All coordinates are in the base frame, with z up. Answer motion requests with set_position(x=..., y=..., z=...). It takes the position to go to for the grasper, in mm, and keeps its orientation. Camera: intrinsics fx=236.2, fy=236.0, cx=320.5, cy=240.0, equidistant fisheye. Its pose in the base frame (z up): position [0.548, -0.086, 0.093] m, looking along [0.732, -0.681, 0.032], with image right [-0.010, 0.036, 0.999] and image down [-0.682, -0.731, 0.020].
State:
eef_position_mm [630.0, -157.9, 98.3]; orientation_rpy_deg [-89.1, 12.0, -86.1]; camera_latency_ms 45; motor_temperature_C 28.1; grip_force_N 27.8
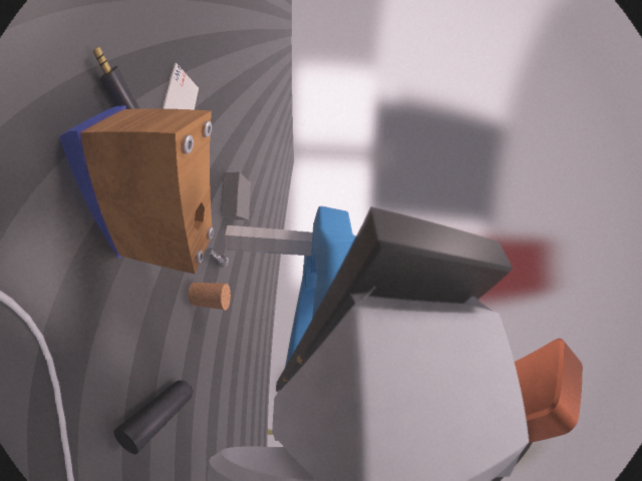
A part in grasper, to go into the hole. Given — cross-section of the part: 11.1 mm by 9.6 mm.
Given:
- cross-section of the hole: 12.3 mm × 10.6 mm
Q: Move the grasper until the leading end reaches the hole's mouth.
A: set_position(x=630.0, y=-146.5, z=89.0)
